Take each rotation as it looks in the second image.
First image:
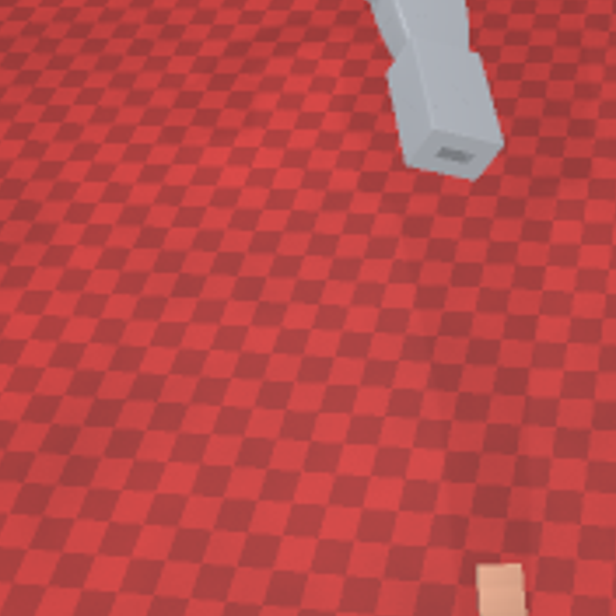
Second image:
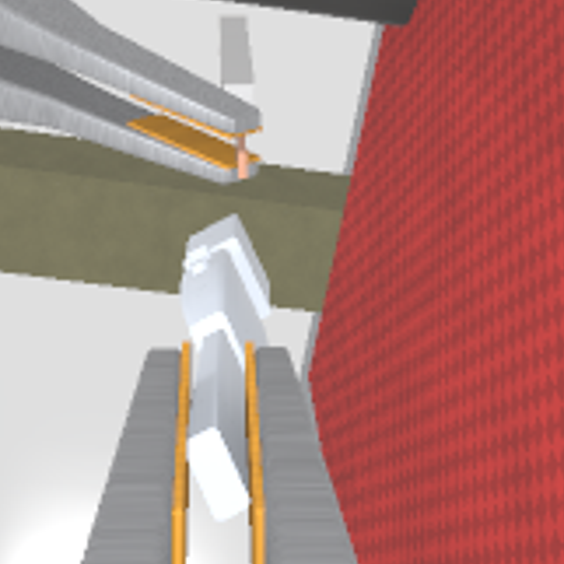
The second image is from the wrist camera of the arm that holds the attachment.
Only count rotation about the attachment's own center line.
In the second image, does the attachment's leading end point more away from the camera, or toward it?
Away

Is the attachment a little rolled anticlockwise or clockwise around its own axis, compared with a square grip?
Anticlockwise
